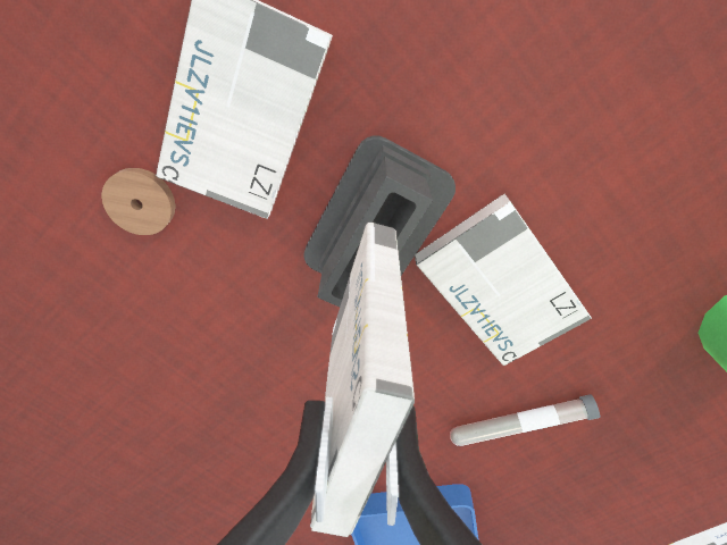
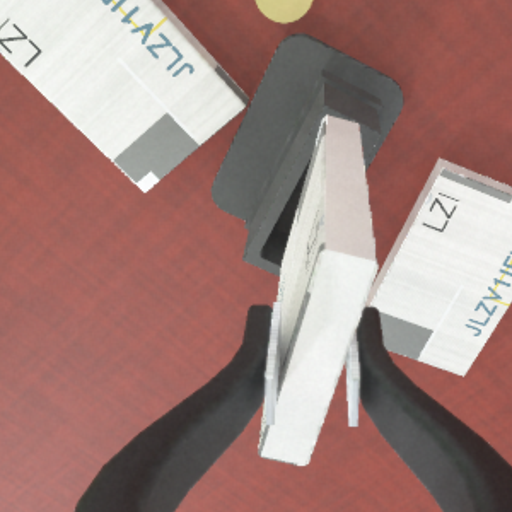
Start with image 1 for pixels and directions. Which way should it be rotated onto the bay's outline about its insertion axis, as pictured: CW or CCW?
CW
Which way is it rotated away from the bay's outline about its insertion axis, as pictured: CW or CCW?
CCW
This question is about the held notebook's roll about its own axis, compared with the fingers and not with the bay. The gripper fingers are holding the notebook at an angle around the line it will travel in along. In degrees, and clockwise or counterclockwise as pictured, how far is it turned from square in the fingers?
14 degrees, clockwise
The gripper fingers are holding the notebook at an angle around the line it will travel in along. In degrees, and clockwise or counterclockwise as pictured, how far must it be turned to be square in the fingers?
14 degrees, counterclockwise
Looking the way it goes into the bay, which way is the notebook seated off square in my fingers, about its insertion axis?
Clockwise
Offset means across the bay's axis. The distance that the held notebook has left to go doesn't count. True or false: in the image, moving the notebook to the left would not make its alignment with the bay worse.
False
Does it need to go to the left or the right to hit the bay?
right
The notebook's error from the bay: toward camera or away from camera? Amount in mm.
Away from camera, 8.4 mm.
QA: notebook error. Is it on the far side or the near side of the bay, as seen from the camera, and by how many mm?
Far side, 8.4 mm
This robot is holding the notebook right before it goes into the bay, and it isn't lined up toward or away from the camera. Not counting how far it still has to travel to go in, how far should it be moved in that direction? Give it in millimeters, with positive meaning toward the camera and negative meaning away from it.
+8.4 mm
